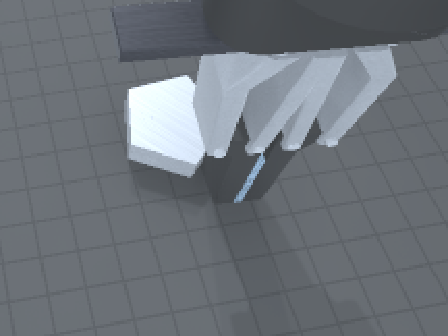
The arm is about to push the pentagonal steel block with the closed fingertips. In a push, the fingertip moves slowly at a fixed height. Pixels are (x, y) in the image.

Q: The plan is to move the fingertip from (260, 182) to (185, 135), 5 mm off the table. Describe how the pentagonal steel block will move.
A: It slides along with almost no turn.
